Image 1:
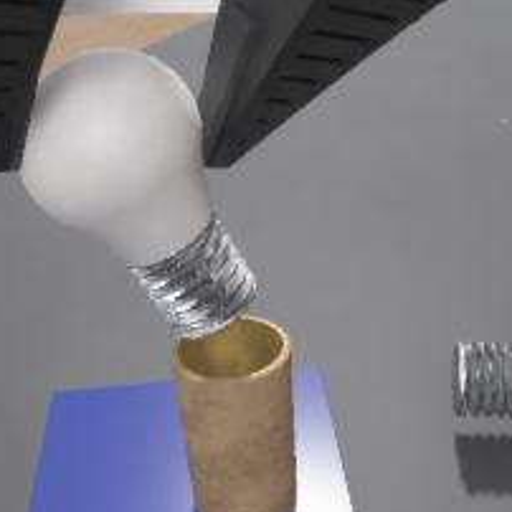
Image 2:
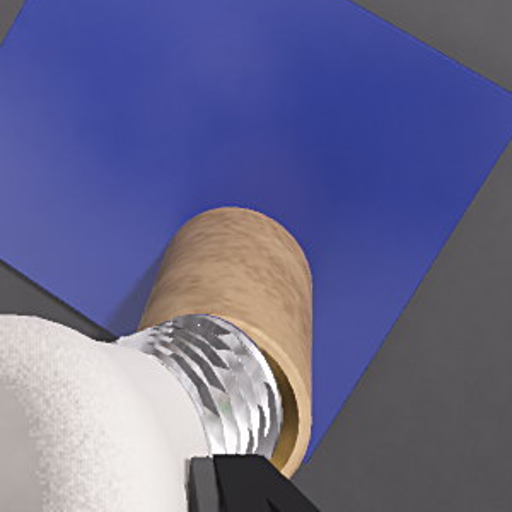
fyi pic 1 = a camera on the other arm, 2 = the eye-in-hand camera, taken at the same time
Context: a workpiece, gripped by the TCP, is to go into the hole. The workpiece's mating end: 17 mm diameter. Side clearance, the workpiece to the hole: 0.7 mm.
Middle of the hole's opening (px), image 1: (230, 346)
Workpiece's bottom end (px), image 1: (215, 307)
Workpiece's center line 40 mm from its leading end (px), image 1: (92, 116)
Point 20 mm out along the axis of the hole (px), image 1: (220, 242)
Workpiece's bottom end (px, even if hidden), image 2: (210, 396)
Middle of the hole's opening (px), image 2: (212, 411)
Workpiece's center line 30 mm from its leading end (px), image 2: (42, 491)
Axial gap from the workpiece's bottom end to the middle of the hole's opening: 5.6 mm
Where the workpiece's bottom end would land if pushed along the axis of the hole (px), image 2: (215, 370)
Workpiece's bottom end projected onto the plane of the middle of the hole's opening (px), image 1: (218, 334)

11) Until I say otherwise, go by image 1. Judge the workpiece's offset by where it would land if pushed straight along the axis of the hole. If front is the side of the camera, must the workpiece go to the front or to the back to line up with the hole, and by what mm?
To the front, 4.1 mm.

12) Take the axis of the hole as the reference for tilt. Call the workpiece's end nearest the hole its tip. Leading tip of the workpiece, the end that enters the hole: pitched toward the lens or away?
Away

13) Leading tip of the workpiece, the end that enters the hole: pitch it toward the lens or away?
Toward the lens

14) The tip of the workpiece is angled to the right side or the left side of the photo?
It is angled to the right side.

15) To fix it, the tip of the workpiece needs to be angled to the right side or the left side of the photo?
It needs to be angled to the left side.

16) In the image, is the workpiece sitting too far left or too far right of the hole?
Left

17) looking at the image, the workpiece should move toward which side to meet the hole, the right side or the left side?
the right side
